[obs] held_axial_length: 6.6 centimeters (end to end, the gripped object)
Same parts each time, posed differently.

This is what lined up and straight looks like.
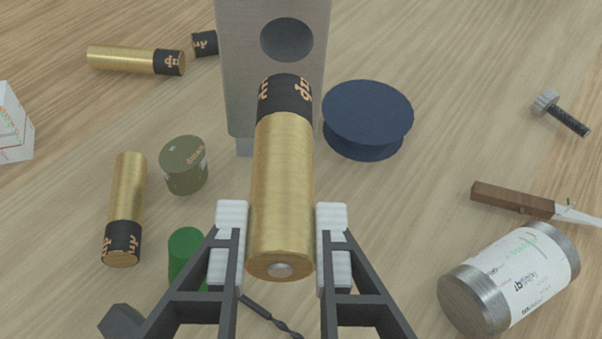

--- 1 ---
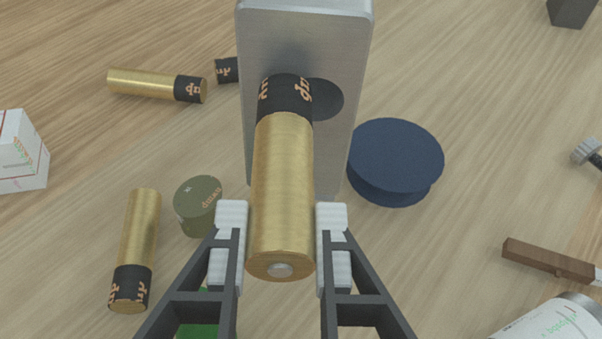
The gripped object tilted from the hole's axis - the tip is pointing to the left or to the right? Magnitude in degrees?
4° left

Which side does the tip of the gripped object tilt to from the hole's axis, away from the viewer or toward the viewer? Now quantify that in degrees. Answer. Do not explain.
0°

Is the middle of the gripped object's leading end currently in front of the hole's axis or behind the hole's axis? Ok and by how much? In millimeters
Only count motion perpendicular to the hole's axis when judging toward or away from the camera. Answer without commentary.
3.5 mm in front
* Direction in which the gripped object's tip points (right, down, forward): [0.00, -0.78, 0.62]
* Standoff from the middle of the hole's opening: 1.5 mm

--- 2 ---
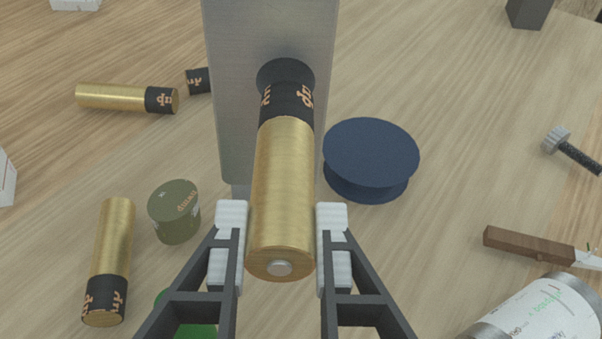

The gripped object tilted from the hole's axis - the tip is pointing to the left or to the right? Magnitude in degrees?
1° right

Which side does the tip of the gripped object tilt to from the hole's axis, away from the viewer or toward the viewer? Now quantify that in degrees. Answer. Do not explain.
1° away

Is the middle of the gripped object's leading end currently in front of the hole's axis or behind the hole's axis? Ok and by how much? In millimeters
4.2 mm behind
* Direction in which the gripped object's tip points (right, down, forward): [0.01, -0.74, 0.68]
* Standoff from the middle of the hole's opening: 5.0 mm

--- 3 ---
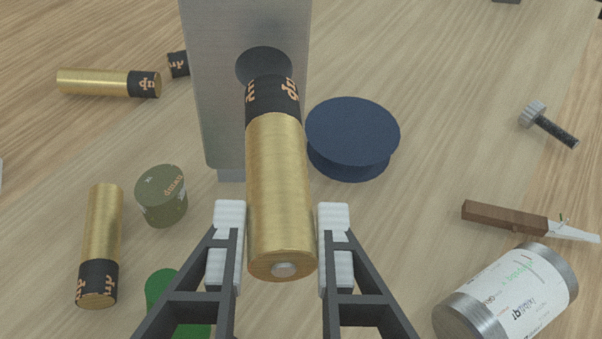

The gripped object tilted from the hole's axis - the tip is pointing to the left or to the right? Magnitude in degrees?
2° left

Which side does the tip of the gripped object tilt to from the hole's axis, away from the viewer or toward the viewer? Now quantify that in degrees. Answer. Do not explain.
0°

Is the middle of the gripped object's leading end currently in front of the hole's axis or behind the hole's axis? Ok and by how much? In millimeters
0.6 mm behind
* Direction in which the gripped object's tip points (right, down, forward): [-0.09, -0.78, 0.62]
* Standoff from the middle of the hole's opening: 12.0 mm

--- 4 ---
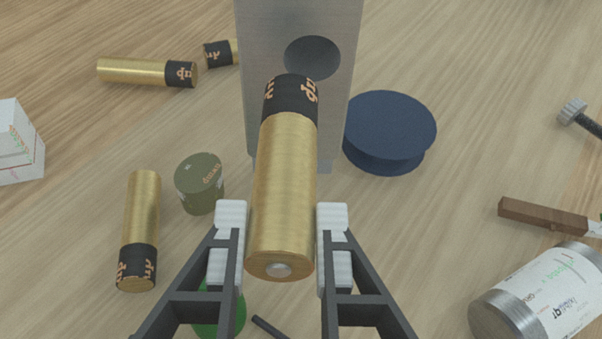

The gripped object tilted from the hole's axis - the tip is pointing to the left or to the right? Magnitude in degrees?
2° right

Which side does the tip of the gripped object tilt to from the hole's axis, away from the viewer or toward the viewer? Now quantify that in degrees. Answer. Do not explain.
0°

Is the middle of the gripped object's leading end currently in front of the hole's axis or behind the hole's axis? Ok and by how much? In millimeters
2.3 mm behind
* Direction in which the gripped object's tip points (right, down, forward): [0.04, -0.78, 0.62]
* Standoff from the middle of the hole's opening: 15.2 mm

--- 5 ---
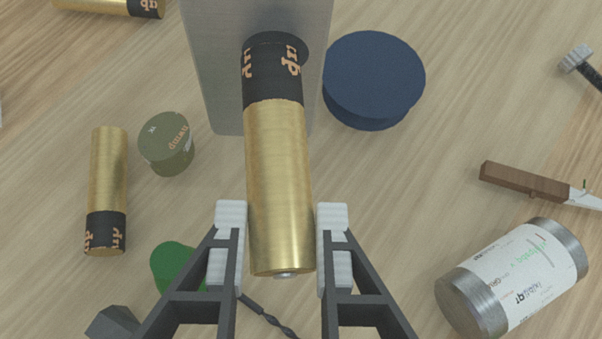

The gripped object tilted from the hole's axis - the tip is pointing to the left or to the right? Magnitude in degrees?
6° left

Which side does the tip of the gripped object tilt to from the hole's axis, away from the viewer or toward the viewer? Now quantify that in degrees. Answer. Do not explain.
6° toward

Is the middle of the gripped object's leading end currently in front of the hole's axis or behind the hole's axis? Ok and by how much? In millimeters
1.0 mm behind
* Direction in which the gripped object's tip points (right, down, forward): [-0.08, -0.95, 0.30]
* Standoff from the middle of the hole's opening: 1.3 mm

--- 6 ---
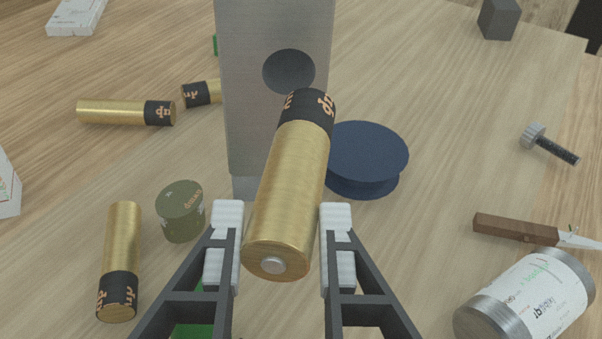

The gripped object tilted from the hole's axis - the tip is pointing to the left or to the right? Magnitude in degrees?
13° right

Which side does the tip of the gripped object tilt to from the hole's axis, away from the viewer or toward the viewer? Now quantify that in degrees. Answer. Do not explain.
1° away

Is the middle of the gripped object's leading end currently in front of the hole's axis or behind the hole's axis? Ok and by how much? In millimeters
1.4 mm behind
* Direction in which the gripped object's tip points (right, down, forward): [0.15, -0.69, 0.71]
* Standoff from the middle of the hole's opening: 22.3 mm
